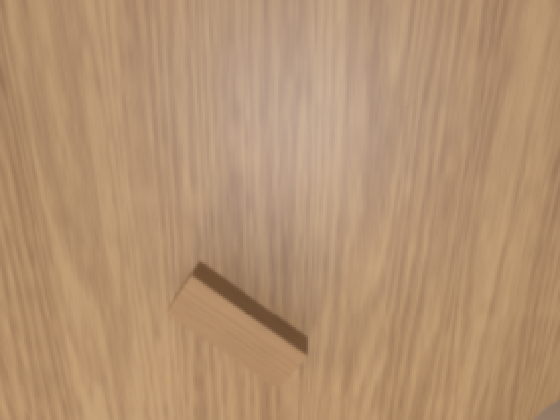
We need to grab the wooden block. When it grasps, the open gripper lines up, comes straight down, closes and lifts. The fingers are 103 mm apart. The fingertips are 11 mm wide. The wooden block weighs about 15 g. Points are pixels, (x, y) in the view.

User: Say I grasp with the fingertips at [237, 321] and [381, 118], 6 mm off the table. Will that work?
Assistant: No.
